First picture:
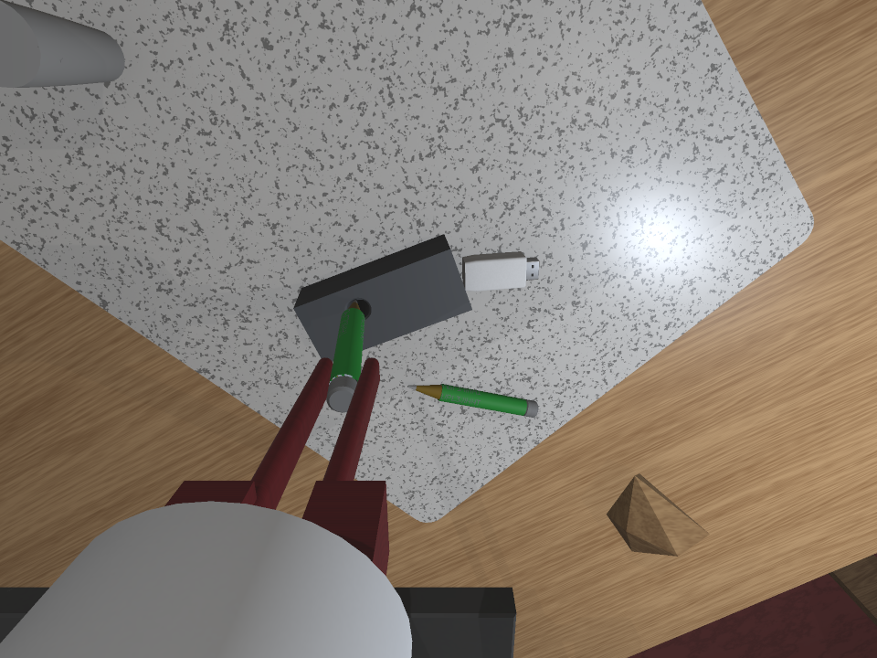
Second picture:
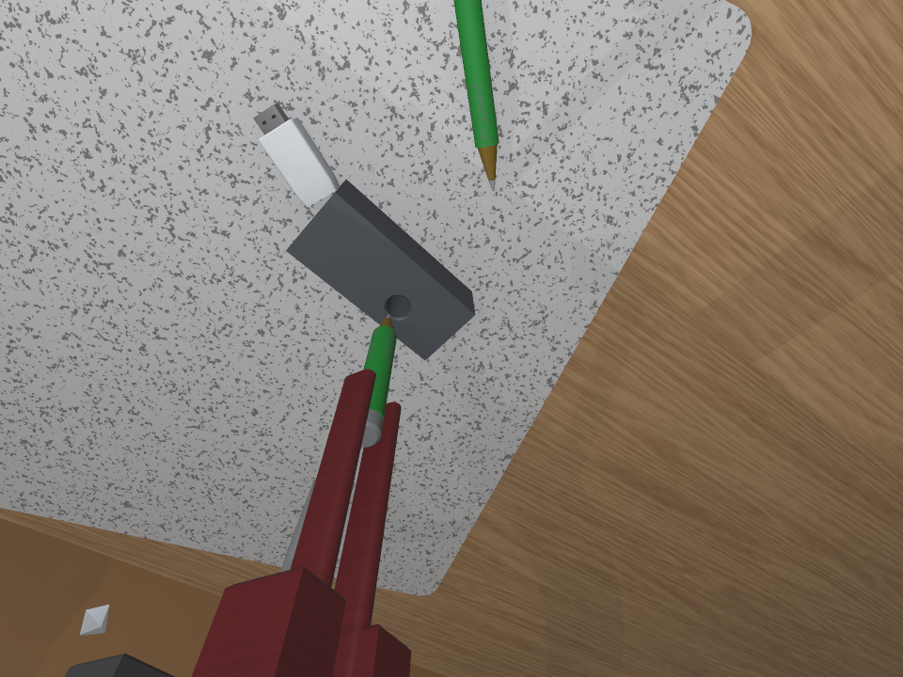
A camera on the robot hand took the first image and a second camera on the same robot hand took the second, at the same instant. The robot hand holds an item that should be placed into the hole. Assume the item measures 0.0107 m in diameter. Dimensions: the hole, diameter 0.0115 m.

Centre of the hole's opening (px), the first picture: [358, 309]
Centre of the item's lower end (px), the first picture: [355, 300]
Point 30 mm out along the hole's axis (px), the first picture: [355, 337]
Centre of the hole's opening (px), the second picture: [398, 307]
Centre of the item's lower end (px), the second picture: [388, 315]
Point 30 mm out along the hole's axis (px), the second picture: [392, 339]
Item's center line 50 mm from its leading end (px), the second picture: [376, 374]
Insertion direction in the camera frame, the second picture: [-0.02, -0.48, 0.88]
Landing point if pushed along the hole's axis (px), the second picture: [389, 314]
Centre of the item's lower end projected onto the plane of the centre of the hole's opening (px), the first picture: [355, 300]
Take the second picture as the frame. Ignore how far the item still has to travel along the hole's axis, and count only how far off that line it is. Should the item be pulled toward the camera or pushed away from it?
pulled
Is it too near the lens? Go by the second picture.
No
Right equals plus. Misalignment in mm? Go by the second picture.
-4 mm
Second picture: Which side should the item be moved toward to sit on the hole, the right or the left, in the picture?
right
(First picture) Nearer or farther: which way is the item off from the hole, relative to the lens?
Nearer
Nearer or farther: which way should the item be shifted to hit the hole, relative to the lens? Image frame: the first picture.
Farther
